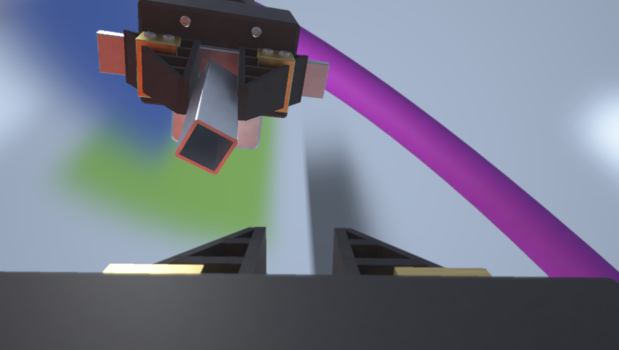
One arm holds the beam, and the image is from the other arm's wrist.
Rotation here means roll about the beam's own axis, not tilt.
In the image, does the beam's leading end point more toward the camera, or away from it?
Toward

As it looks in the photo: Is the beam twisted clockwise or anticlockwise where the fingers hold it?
Clockwise

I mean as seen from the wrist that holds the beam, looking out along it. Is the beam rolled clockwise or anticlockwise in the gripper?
Anticlockwise

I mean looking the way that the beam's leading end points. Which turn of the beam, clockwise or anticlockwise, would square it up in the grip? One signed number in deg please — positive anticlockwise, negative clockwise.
-25
